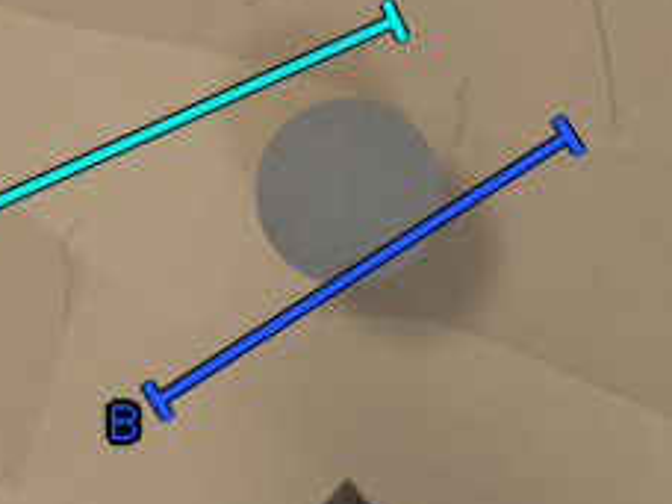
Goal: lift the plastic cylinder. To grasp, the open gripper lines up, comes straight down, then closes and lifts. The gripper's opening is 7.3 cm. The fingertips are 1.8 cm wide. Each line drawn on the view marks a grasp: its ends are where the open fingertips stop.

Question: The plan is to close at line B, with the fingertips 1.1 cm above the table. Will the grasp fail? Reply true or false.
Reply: false
